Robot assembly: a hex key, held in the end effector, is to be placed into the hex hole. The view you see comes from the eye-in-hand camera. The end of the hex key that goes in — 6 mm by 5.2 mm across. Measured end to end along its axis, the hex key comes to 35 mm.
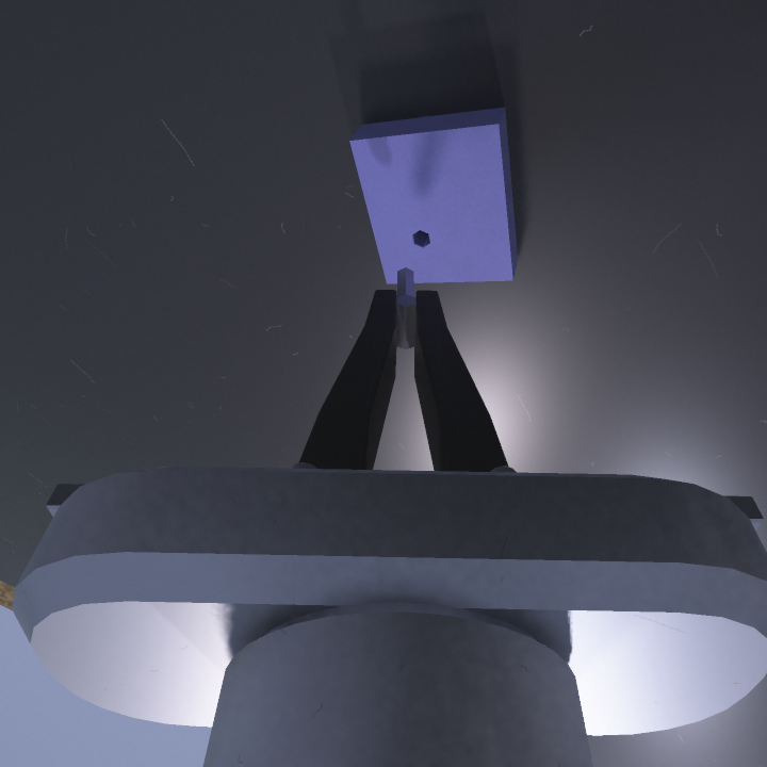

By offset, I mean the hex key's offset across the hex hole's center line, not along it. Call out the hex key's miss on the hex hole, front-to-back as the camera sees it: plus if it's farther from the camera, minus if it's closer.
+4.2 mm
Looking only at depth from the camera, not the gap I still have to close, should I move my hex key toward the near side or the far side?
Toward the near side.
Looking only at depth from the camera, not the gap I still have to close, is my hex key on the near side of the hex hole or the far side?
It's on the far side.
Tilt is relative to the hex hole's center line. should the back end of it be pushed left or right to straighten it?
left
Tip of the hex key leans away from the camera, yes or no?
Yes
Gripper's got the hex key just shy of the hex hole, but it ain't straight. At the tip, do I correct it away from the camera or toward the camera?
Toward
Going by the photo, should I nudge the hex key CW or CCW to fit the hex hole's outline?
Nudge it 12.1° CCW.
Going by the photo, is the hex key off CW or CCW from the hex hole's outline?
It's off 12.1° CW.
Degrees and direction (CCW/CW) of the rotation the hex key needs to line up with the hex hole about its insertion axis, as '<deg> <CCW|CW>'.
12.1 CCW
